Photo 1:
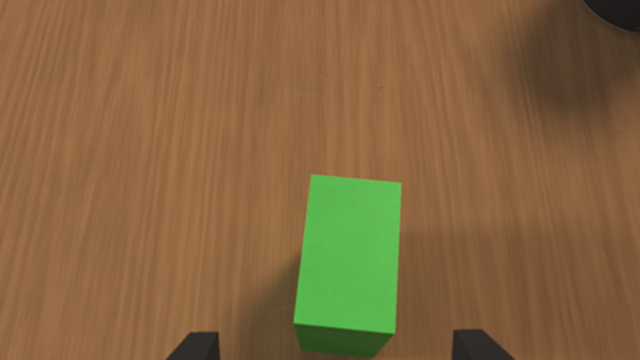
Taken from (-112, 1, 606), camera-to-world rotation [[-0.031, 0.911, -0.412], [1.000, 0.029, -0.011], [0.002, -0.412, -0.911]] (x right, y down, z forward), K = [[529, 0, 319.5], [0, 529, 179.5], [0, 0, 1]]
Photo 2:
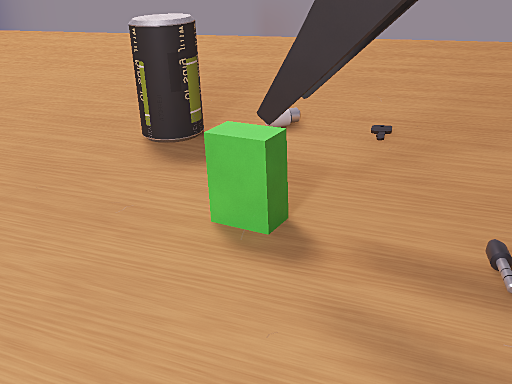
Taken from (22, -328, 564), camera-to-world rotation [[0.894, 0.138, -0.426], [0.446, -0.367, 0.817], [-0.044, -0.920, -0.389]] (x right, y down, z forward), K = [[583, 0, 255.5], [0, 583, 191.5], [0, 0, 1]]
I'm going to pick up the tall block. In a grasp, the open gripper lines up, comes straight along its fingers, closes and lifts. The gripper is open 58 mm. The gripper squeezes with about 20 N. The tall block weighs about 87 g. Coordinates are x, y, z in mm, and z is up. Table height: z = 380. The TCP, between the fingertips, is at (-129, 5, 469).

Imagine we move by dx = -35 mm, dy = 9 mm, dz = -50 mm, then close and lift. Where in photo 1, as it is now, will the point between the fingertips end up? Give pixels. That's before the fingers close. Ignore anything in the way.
(358, 263)

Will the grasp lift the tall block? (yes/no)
yes

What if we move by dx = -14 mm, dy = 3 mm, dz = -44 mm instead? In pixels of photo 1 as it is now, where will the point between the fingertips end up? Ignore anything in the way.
(342, 317)

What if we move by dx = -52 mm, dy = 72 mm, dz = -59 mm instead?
(517, 232)
